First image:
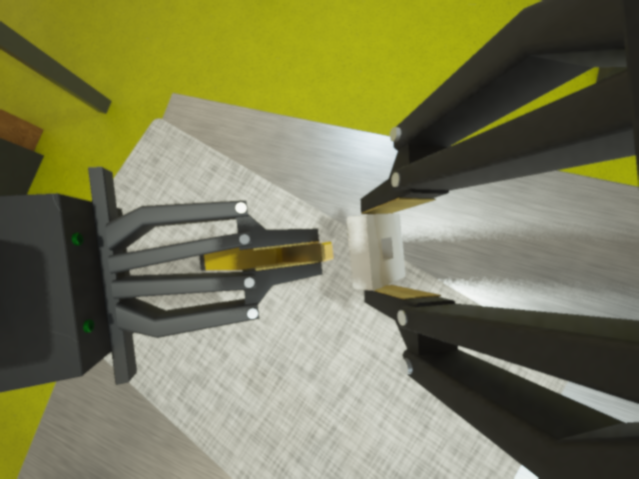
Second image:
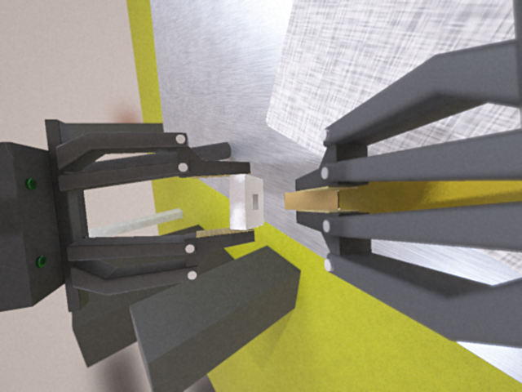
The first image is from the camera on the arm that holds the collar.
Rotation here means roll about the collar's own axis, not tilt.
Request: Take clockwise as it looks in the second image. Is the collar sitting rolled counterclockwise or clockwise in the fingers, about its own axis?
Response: Clockwise
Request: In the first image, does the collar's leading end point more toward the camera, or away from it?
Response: Away
